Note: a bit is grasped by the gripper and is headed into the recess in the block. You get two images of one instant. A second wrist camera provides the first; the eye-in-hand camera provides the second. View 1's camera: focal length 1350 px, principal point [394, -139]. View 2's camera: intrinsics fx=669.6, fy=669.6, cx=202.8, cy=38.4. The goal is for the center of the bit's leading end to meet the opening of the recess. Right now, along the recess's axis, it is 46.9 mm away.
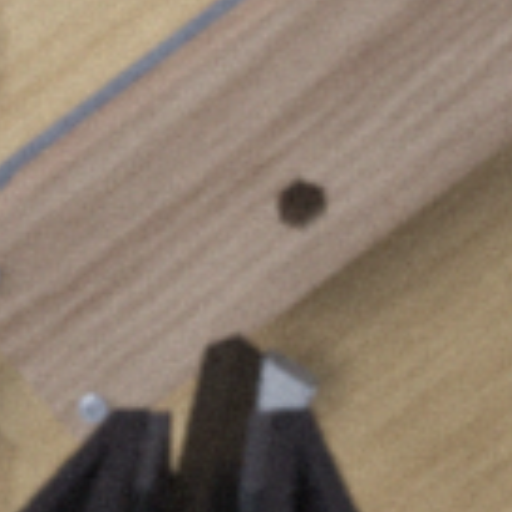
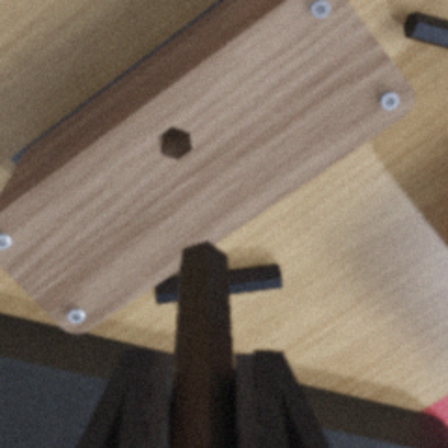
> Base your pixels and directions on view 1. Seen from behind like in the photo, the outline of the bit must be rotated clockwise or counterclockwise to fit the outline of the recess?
counterclockwise

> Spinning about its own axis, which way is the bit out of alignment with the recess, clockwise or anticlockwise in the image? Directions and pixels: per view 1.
It's out clockwise.

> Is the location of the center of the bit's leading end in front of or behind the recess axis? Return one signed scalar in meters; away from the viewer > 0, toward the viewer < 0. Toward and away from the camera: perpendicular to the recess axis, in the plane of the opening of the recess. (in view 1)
0.004

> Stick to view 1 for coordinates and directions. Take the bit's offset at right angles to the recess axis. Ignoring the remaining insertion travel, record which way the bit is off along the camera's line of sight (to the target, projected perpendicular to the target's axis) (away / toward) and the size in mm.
Away, 4 mm
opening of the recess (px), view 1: [302, 205]
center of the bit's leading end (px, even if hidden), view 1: [233, 364]
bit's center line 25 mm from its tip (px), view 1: [211, 481]
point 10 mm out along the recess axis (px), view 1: [299, 228]
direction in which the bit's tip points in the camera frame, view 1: [-0.04, -0.07, 1.00]
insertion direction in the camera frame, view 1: [-0.04, -0.07, 1.00]
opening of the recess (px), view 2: [174, 143]
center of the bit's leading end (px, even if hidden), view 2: [203, 261]
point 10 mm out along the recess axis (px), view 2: [172, 164]
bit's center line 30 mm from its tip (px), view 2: [203, 426]
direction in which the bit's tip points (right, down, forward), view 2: [0.00, -0.29, 0.96]
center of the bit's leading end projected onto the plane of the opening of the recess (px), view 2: [203, 131]
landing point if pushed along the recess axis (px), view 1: [259, 223]

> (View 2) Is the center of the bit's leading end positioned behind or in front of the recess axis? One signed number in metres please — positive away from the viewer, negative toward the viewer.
-0.003
